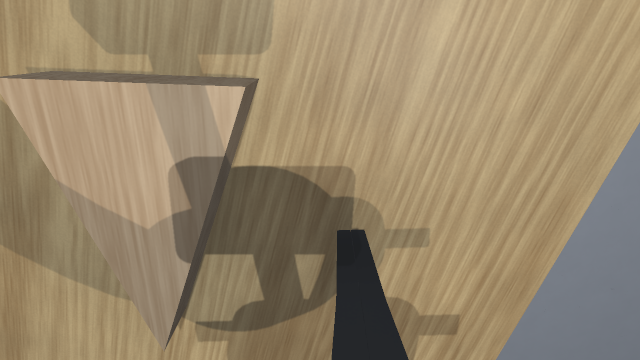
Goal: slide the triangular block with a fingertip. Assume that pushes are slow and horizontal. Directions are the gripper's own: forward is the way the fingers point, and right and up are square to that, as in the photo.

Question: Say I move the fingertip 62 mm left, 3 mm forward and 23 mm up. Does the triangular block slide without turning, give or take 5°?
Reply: Yes.

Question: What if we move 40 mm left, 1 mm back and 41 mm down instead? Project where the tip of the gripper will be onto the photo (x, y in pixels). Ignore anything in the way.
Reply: (258, 315)

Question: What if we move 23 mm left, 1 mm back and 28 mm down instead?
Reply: (294, 291)
